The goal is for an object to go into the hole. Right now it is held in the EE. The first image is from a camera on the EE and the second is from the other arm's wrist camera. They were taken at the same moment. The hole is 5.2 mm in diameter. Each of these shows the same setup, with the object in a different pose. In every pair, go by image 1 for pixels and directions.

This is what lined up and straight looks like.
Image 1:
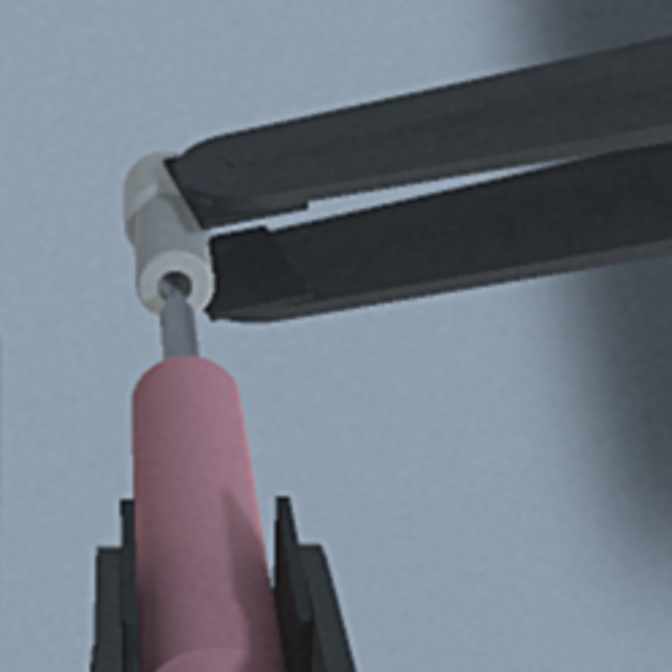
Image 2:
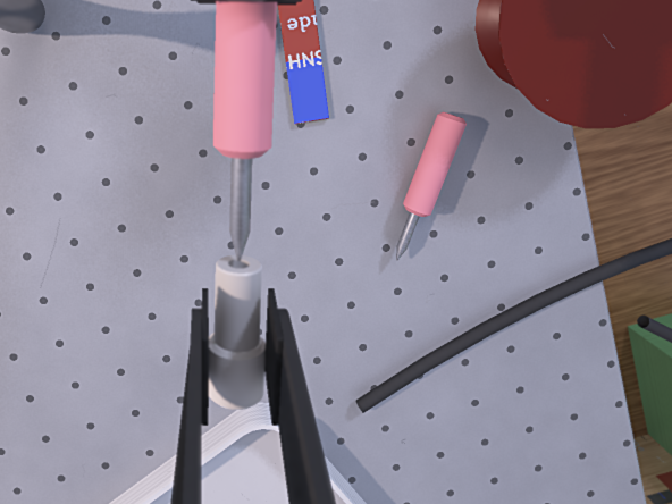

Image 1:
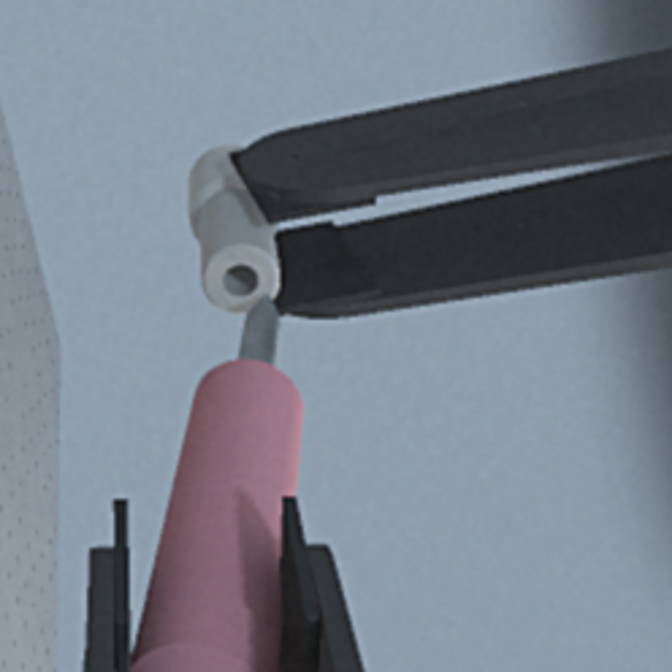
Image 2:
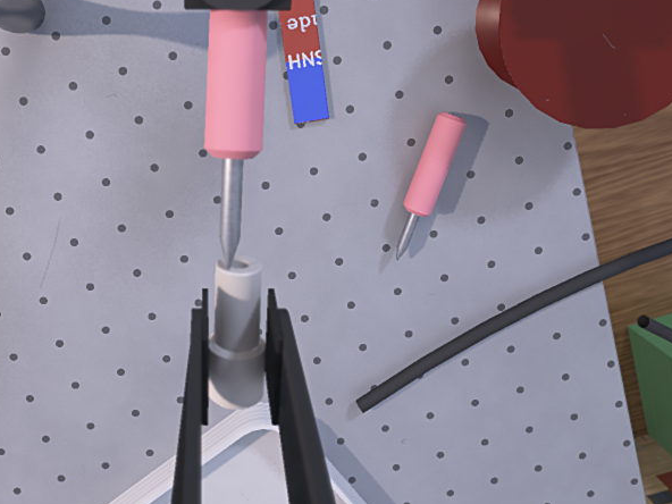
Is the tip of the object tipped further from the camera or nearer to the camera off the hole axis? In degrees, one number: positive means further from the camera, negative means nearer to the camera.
2
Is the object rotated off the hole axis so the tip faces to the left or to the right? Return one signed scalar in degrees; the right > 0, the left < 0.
9
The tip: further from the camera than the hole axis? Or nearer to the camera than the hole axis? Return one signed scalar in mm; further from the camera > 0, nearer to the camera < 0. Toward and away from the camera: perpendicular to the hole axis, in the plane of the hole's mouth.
2.7
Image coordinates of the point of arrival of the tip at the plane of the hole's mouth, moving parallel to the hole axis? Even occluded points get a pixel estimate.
(267, 295)
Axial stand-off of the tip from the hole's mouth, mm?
0.2 mm
